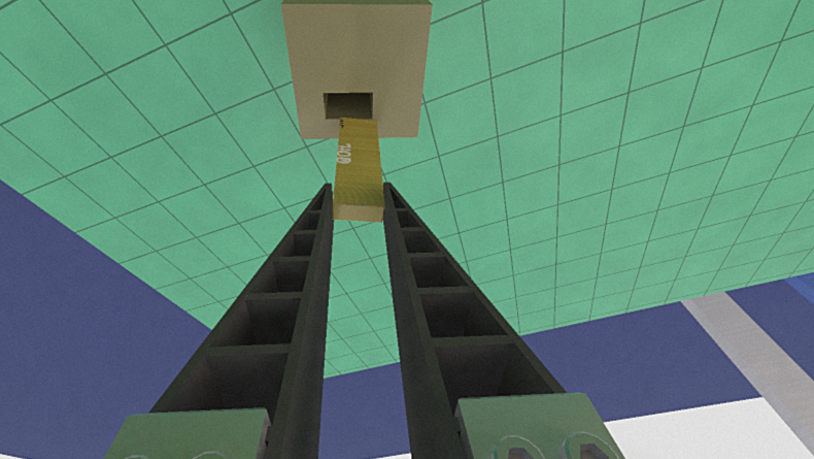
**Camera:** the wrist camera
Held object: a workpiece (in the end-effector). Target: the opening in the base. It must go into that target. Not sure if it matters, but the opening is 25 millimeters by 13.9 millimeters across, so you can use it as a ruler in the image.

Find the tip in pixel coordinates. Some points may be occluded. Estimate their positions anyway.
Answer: (358, 126)

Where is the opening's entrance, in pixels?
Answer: (348, 106)

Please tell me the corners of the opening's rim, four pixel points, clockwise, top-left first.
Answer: (322, 92), (373, 92), (372, 118), (325, 119)

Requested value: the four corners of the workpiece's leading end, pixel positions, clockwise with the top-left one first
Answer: (341, 117), (375, 121), (374, 133), (340, 130)

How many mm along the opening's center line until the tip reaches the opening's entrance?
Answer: 0 mm

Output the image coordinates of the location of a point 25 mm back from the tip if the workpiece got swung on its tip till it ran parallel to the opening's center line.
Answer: (359, 150)

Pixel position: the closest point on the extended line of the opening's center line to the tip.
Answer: (348, 106)

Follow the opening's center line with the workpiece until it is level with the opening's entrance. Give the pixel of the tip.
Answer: (358, 125)

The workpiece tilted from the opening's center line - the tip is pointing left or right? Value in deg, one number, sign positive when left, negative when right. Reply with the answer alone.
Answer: -1

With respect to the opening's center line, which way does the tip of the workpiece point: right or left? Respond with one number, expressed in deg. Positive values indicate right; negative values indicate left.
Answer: 1

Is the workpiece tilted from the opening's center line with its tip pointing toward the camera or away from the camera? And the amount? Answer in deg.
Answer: away, 1 degree

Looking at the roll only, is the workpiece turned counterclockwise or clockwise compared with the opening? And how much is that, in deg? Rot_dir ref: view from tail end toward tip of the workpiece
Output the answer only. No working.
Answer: clockwise, 6 degrees

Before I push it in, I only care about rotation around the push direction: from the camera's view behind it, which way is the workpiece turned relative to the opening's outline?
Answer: Clockwise

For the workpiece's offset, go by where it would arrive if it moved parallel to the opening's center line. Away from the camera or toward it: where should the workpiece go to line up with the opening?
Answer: Toward it

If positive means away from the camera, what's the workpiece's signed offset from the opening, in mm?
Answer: +11 mm

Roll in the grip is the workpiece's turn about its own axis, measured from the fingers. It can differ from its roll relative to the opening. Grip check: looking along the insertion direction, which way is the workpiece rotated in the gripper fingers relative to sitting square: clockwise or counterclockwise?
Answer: Clockwise

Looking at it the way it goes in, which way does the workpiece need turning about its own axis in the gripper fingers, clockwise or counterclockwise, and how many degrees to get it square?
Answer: 6° counterclockwise

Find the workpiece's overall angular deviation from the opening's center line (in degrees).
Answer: 2 degrees

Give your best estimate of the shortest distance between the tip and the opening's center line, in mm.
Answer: 12 mm
